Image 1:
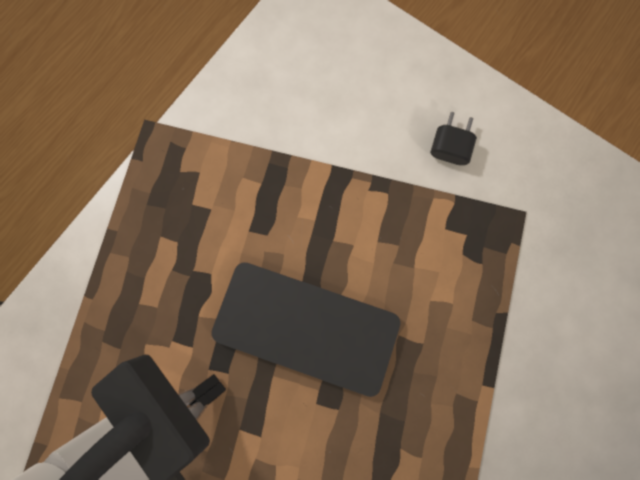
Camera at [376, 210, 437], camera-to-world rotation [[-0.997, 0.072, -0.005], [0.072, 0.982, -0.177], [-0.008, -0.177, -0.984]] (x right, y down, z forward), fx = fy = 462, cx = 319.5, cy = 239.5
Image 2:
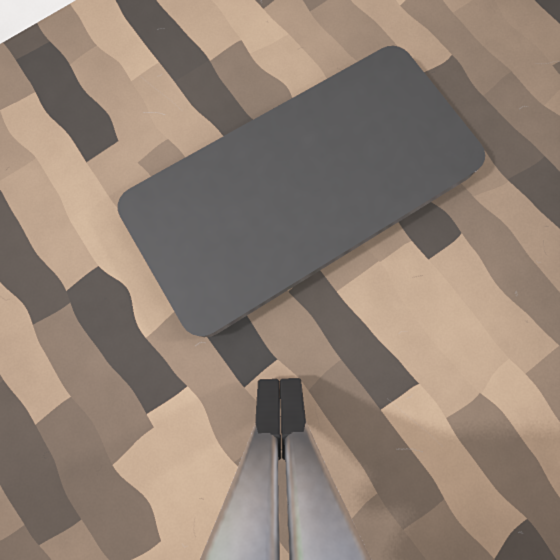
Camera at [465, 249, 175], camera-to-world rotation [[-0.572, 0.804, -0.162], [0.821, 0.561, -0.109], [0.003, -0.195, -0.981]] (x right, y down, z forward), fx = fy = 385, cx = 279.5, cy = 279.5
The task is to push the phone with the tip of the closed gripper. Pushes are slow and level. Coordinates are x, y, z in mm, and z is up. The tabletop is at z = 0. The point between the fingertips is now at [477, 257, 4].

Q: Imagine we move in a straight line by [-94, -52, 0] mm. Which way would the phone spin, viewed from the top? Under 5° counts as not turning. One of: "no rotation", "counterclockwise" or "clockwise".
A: clockwise
